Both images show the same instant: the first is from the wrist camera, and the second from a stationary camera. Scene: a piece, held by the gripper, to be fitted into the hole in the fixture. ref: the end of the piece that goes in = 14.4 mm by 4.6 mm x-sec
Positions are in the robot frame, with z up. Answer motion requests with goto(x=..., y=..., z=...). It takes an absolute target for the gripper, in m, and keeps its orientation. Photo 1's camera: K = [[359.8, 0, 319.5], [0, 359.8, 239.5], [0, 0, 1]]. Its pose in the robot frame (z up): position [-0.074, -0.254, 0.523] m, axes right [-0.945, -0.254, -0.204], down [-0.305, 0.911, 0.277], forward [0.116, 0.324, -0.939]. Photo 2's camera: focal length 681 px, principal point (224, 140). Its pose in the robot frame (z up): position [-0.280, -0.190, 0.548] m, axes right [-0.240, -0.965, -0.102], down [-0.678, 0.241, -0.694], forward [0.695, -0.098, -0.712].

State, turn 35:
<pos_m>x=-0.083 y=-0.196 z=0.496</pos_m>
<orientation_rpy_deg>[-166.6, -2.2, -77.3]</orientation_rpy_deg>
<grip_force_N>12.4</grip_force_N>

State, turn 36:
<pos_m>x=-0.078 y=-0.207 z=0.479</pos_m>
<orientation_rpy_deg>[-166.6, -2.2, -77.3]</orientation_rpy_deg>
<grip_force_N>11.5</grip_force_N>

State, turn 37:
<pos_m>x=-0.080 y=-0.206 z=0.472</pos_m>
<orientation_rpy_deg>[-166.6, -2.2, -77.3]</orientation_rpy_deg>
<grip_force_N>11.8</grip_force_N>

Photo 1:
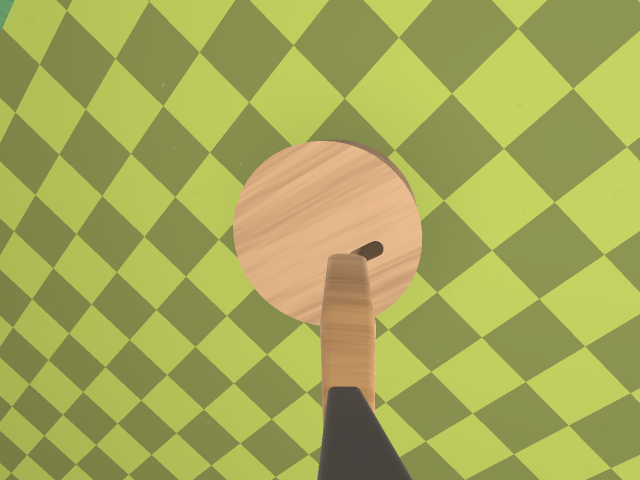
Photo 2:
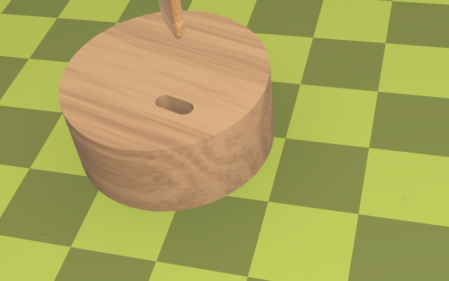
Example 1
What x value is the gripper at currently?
-0.080
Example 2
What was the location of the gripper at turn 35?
x=-0.083 y=-0.196 z=0.496
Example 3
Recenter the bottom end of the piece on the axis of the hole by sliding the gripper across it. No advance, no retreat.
goto(x=-0.087, y=-0.200, z=0.472)
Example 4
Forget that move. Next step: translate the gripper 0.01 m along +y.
goto(x=-0.080, y=-0.196, z=0.472)
